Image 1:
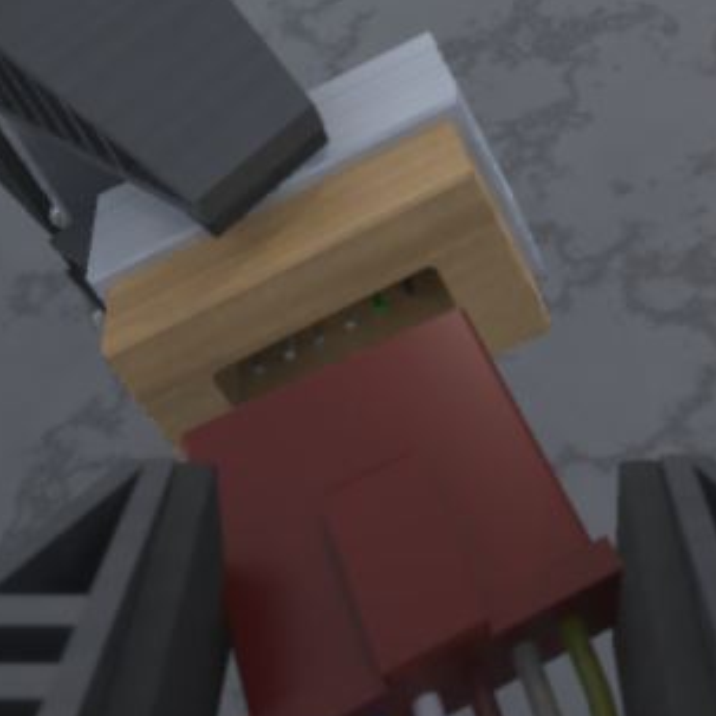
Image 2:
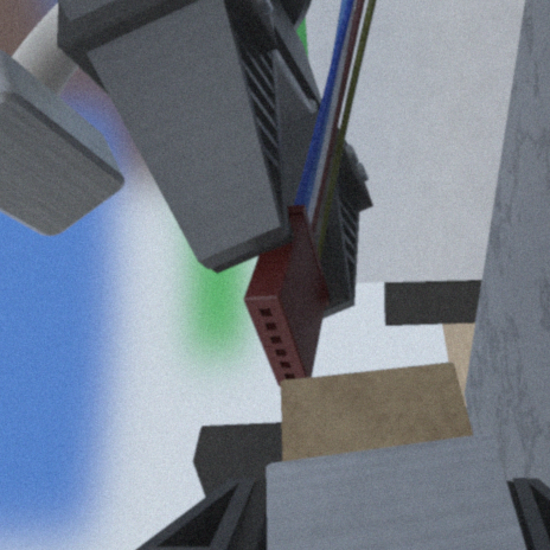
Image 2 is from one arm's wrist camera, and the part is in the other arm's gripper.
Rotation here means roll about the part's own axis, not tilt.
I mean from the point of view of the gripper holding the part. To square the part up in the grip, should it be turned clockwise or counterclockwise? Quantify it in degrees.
Clockwise, 8.8 deg

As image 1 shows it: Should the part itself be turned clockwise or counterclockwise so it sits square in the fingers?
Clockwise

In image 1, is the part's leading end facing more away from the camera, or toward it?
Away

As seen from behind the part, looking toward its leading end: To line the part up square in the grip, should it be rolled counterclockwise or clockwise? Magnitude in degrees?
Clockwise, 8.8 deg

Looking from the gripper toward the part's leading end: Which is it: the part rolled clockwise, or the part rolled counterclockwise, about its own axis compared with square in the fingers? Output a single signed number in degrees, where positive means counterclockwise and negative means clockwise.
8.8
